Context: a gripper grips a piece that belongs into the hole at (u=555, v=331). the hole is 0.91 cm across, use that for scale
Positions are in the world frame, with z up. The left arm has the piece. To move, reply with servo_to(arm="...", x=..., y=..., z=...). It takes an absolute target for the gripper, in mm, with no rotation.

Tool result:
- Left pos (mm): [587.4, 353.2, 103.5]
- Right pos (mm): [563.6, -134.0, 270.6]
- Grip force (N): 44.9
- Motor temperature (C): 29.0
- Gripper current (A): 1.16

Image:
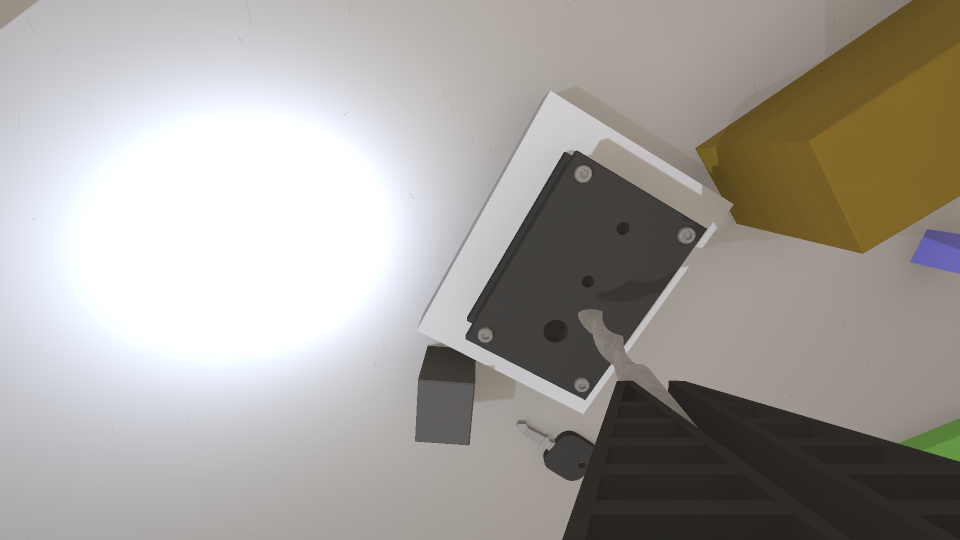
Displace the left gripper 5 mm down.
servo_to(arm="left", x=587.4, y=353.2, z=98.5)

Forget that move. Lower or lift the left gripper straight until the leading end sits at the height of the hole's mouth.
servo_to(arm="left", x=587.4, y=353.2, z=90.8)
